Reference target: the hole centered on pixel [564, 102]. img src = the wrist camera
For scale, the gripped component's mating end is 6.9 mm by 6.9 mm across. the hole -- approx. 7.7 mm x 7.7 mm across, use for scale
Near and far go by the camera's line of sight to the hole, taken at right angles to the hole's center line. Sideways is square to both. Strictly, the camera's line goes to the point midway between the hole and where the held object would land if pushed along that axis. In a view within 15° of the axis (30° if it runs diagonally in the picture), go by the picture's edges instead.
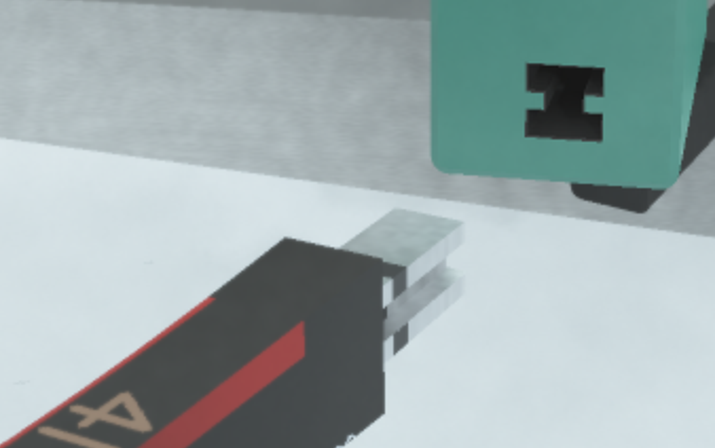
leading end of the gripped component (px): [431, 249]
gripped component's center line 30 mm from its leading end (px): [233, 405]
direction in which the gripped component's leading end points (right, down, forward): [0.43, -0.27, 0.86]
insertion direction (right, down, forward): [0.16, -0.27, 0.95]
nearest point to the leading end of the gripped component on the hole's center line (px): [519, 205]
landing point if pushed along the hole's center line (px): [489, 140]
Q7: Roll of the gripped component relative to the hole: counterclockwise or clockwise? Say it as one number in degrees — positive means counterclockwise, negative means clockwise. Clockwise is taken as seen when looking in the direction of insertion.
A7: 0.0
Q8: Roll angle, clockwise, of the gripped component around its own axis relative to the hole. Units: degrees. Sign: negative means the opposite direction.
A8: 0.0
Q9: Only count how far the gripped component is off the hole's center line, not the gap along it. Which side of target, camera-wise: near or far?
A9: Far.
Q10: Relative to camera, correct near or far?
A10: Near
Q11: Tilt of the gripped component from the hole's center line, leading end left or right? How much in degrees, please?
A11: right, 14.5 degrees
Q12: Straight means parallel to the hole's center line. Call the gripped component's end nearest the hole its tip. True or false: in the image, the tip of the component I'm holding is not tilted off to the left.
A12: True
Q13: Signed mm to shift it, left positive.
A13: -5.3 mm
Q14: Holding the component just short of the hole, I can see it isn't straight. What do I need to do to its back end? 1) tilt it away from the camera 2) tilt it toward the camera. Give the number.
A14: 2
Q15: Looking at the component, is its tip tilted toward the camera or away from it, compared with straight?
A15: toward
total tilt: 16.5 degrees
